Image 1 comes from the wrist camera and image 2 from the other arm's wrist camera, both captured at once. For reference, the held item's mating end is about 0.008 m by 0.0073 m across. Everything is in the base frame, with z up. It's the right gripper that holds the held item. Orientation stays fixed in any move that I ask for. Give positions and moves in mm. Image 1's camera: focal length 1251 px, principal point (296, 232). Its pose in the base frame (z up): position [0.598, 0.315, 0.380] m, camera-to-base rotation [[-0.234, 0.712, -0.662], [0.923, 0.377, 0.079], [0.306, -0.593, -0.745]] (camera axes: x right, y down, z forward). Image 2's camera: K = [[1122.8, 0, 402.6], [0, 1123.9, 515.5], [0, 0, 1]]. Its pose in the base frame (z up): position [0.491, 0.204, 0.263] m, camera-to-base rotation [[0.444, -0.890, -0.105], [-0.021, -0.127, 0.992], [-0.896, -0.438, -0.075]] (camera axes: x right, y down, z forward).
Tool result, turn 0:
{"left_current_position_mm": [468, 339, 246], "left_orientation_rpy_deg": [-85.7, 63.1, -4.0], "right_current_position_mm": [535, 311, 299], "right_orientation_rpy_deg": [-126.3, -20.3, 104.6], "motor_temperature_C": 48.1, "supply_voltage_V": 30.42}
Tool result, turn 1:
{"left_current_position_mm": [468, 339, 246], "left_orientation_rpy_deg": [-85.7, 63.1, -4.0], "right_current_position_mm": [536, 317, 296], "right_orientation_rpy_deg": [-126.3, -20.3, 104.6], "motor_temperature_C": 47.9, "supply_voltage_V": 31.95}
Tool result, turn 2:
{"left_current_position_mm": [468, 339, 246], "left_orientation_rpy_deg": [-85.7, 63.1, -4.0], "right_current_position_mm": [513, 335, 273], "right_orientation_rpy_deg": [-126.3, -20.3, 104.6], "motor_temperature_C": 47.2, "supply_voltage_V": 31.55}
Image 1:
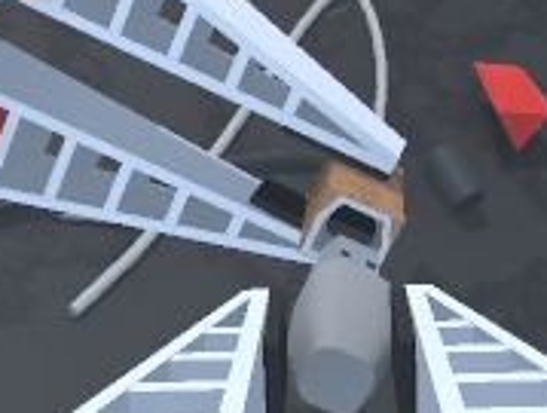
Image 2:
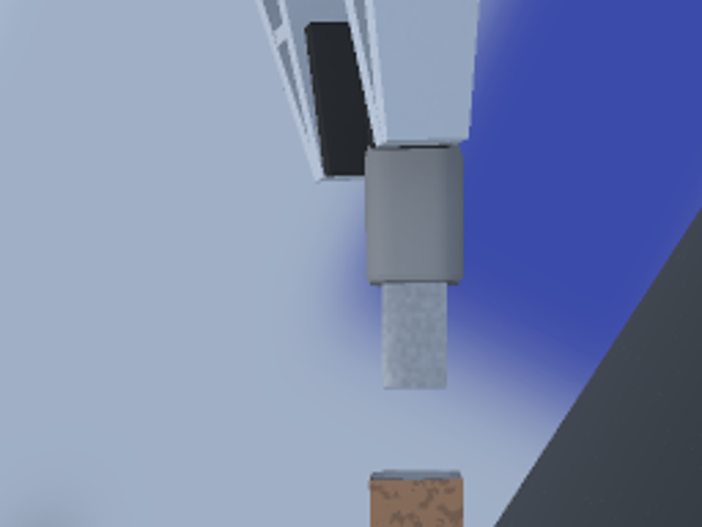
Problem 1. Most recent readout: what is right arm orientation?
[-126.3, -20.3, 104.6]
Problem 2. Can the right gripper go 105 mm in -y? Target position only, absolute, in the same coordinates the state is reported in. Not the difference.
[513, 230, 273]
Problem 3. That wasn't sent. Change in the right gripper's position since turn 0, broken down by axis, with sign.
[-22, 24, -26]
